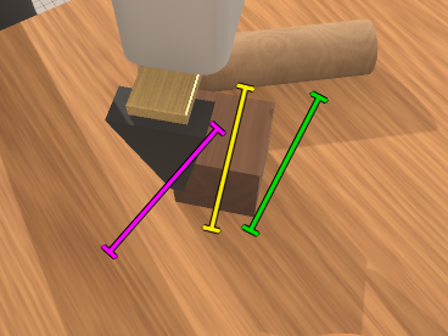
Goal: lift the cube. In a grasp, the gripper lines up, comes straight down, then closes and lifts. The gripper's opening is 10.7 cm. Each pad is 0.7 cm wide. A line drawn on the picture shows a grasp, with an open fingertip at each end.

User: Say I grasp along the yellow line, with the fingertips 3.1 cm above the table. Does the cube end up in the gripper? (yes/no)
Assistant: yes
